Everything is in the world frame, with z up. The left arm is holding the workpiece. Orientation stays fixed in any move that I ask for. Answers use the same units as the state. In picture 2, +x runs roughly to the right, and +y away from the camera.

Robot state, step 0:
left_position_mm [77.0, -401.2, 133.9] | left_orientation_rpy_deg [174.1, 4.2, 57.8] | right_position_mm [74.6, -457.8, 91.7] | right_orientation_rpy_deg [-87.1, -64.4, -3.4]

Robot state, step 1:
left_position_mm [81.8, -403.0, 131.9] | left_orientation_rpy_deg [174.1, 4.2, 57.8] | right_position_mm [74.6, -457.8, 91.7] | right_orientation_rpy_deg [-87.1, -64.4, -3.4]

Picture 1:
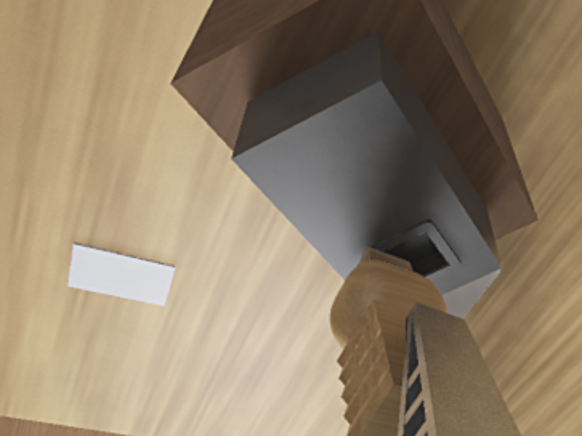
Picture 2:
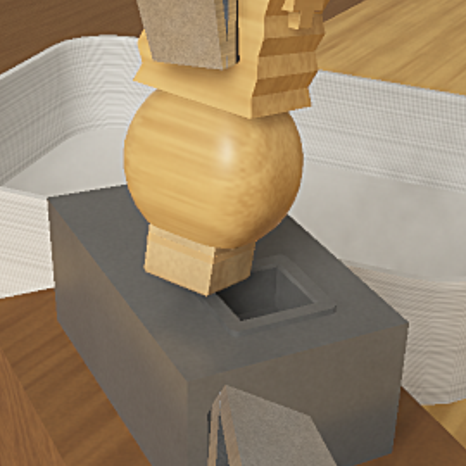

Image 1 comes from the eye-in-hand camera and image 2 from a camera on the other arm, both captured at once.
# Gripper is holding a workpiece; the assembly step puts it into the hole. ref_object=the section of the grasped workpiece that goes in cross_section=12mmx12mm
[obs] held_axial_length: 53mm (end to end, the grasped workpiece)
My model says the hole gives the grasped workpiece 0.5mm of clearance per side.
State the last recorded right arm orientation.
[-87.1, -64.4, -3.4]
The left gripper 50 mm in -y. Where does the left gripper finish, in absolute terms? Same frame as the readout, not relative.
[81.8, -453.0, 131.9]
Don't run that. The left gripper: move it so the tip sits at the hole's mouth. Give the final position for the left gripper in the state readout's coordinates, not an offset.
[91.8, -403.0, 129.0]
